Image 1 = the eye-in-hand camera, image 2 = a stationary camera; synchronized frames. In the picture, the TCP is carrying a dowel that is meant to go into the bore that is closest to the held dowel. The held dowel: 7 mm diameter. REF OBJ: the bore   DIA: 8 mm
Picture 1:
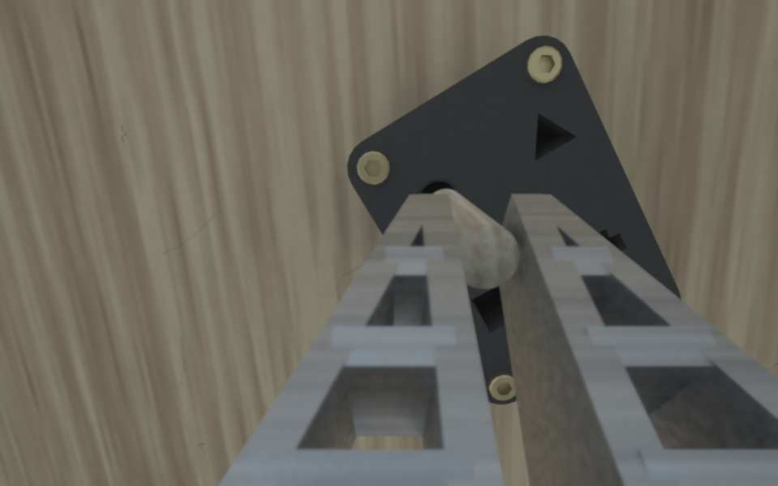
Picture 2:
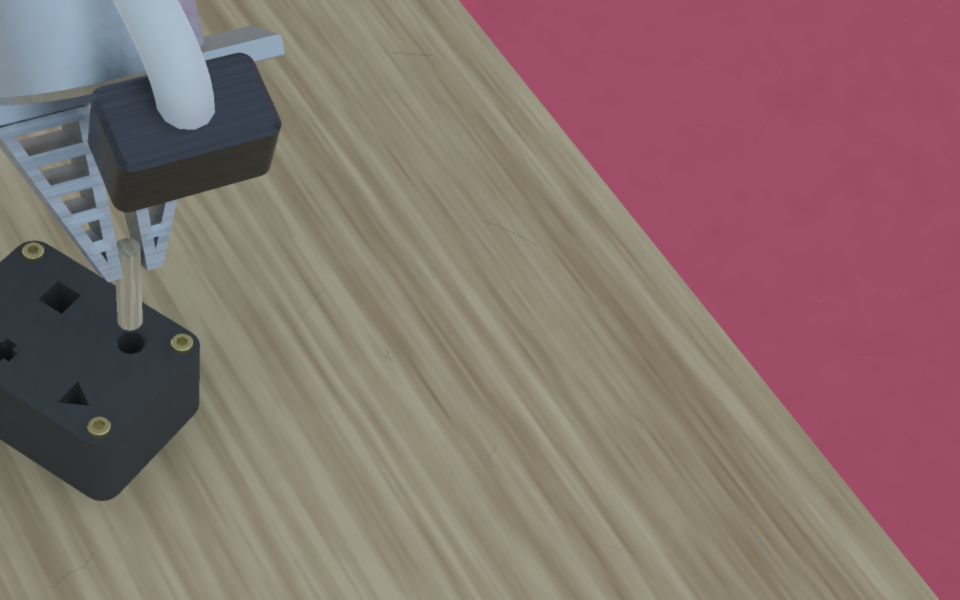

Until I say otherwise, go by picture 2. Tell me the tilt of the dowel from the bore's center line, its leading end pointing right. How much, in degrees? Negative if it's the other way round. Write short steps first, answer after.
Leading end at [130, 320]
30 mm back along its center line: [127, 253]
If it were straight, that would be at [127, 253]
The difference has a component of 0.1 px left
At about 3.74 px/mm, that's 0.1 / 3.74 = 0.0 mm
Its rear end leans asin(0.0 / 30) = 0° that way
So: 0
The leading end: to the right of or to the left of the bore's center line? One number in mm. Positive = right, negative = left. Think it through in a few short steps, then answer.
Leading end at [130, 320], bore at [130, 341]
Gap along the axis ≈ 10.1 mm
Pushed straight in, it lands at [130, 341]
Its miss has a component of 0.1 px right
Scale that way ≈ 3.51 px/mm
Offset = 0.1 / 3.51 = 0.0 mm
So: 0.0
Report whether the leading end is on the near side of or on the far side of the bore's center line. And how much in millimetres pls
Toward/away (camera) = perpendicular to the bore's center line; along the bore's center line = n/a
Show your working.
Leading end at [130, 320], bore at [130, 341]
Gap along the axis ≈ 10.1 mm
Pushed straight in, it lands at [130, 341]
Its miss has a component of 0.4 px to the near side
Scale that way ≈ 2.75 px/mm
Offset = 0.4 / 2.75 = 0.1 mm
So: 0.1 mm to the near side
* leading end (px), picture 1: [445, 208]
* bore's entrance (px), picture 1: [439, 201]
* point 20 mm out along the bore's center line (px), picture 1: [453, 219]
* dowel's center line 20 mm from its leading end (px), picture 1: [465, 232]
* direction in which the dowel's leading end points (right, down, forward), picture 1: [0.00, -0.24, 0.97]
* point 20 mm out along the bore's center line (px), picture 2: [129, 298]
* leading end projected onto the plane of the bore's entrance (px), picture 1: [439, 200]
